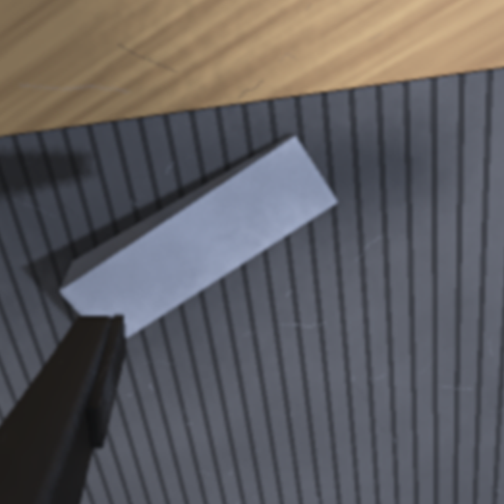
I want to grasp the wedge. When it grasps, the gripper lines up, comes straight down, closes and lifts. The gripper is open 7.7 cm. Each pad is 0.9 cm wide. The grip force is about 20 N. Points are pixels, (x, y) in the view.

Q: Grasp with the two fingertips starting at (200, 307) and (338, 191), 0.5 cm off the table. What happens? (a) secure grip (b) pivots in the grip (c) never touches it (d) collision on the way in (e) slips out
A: e
